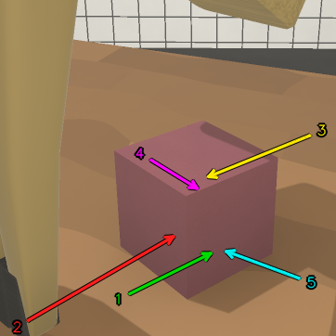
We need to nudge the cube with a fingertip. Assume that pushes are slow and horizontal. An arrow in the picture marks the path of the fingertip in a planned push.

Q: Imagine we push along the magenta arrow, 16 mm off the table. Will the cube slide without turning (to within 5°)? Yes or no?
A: No
